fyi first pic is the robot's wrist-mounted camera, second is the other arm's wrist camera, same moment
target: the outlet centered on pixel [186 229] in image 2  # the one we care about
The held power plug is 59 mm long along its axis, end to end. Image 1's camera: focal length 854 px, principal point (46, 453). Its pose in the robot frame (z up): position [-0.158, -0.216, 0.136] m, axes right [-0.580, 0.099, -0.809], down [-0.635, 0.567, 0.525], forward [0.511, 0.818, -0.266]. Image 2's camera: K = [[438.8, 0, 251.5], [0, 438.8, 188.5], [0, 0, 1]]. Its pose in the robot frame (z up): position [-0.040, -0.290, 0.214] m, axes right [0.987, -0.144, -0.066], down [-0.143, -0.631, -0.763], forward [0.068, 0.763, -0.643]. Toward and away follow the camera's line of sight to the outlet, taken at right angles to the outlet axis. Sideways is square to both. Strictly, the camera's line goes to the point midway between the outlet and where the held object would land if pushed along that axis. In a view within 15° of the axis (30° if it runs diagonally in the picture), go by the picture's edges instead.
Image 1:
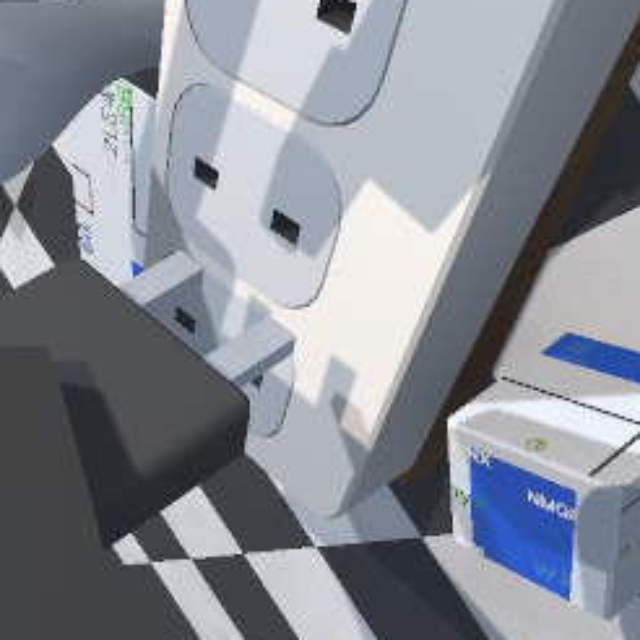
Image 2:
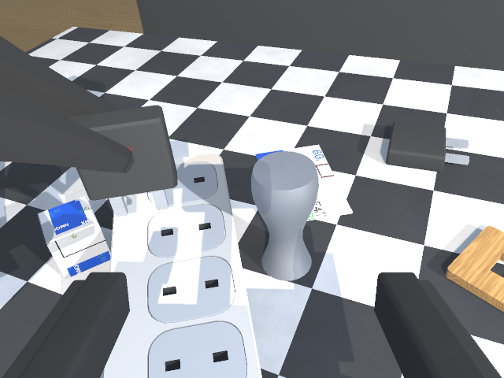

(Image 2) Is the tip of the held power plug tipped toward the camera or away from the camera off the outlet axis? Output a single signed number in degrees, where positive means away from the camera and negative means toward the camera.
-5
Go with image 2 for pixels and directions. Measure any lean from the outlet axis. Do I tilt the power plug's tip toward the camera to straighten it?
No.
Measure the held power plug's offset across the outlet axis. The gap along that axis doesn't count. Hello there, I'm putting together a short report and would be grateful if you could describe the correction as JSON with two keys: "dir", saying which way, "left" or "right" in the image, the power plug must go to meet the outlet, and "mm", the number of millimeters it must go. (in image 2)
{"dir": "right", "mm": 20.0}
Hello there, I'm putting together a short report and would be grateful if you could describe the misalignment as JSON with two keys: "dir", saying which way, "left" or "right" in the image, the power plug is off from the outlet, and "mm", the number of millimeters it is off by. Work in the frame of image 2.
{"dir": "left", "mm": 20.0}
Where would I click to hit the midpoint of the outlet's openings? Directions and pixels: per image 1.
(244, 199)
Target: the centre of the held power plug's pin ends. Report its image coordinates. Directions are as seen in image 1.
(236, 298)
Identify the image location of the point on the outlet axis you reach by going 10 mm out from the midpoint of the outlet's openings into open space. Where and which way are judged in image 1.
(205, 218)
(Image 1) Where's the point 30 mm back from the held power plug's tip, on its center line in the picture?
(99, 384)
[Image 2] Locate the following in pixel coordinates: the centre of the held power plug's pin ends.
(142, 210)
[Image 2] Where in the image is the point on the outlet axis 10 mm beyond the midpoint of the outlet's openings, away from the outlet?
(183, 218)
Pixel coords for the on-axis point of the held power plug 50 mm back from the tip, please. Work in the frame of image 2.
(117, 134)
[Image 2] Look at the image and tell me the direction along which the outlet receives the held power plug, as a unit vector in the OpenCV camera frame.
[0.05, 0.69, 0.72]
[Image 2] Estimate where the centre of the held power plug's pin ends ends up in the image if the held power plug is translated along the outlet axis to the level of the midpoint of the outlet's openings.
(151, 234)
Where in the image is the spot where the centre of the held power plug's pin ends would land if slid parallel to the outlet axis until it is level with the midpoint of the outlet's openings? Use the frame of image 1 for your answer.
(322, 252)
